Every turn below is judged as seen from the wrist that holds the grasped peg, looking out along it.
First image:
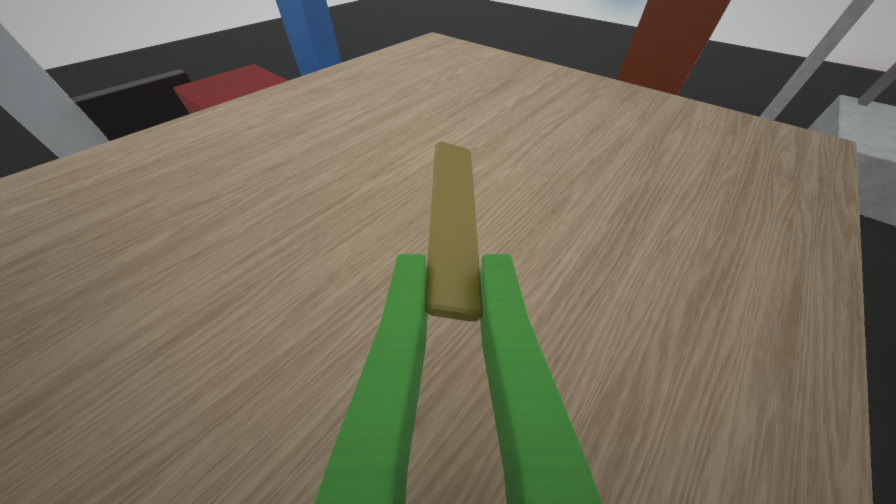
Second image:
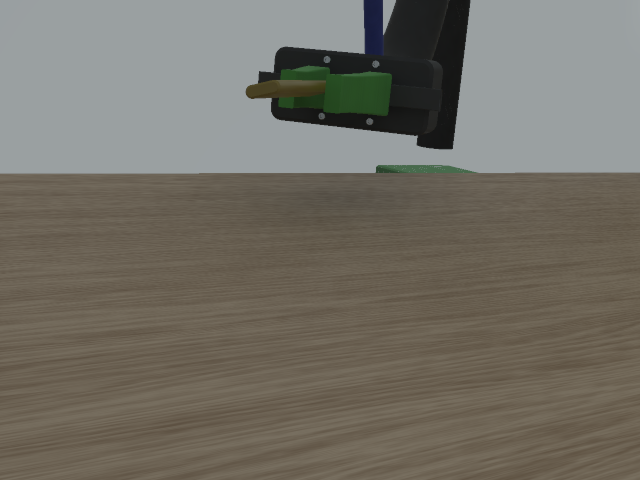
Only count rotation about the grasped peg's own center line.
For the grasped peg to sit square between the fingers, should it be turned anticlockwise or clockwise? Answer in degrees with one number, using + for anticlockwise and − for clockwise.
17

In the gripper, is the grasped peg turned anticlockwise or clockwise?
clockwise
